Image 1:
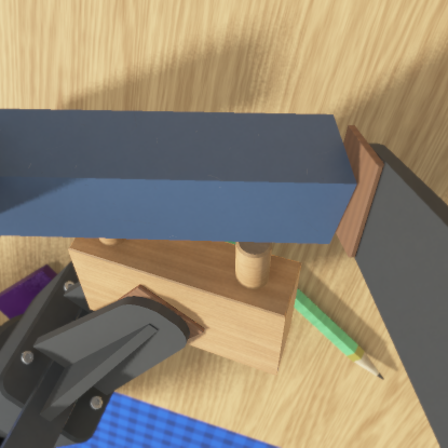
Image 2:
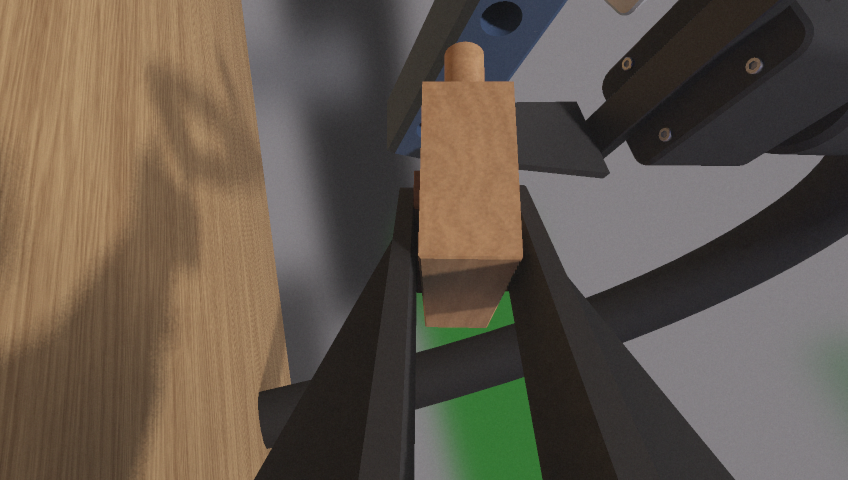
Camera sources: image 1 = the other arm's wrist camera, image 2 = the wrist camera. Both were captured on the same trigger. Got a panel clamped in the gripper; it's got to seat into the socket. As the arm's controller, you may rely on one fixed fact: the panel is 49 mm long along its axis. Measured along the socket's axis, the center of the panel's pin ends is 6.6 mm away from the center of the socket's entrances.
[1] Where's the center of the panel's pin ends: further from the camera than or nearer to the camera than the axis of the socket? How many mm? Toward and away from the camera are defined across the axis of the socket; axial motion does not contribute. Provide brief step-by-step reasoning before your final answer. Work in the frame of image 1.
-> Image 1: leading end at (175,220), socket at (166,203)
Image 2: leading end at (459,108), socket at (462,81)
Let g be the gap along the axis, d the offset away from image 1's camera, and s the offset to the right in image 1
s ≈ 2.4 mm
In image 1 it looks 4.1 mm out along the axis: 0.65 g - 0.76 d + 0.01 s = 4.1
In image 2 it looks -1.3 mm across the axis (right is positive): -0.91 d - 0.41 s = -1.3
Solving: g = 6.7 mm, d = 0.3 mm
Answer: 0.3 mm further
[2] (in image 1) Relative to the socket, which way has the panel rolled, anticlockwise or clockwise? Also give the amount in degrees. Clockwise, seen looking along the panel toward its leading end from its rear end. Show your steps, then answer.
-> Across its leading end, its midline runs from (91,198) to (271,246)
Matched to the socket, that would run from (81,226) to (273,214)
So it's rolled about 23° anticlockwise
Answer: 23° anticlockwise
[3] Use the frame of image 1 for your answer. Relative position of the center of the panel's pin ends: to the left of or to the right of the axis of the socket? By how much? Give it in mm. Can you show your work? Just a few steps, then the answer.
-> Leading end at (175,220), socket at (166,203)
Gap along the axis ≈ 6.6 mm
Pushed straight in, it lands at (176,203)
Its miss has a component of 9.9 px to the right
Scale that way ≈ 4.22 px/mm
Offset = 9.9 / 4.22 = 2.3 mm
Answer: 2.3 mm right
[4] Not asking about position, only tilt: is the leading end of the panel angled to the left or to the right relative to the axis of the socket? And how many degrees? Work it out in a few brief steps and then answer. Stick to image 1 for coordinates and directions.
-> Leading end at (175,220)
30 mm back along its center line: (182,285)
If it were straight, that would be at (168,285)
The difference has a component of 14.0 px to the right
At about 3.5 px/mm, that's 14.0 / 3.5 = 4.0 mm
Its rear end leans asin(4.0 / 30) = 8° that way, so its leading end points to the left
Answer: 8° left
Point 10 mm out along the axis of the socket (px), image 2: (465,112)
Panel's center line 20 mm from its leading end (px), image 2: (460,180)
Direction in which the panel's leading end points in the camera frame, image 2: [0.02, -0.94, 0.35]
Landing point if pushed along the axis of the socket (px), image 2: (458,88)
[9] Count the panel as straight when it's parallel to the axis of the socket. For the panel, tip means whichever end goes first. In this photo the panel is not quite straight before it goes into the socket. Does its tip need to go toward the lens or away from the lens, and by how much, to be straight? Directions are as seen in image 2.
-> Away from the lens, 7°
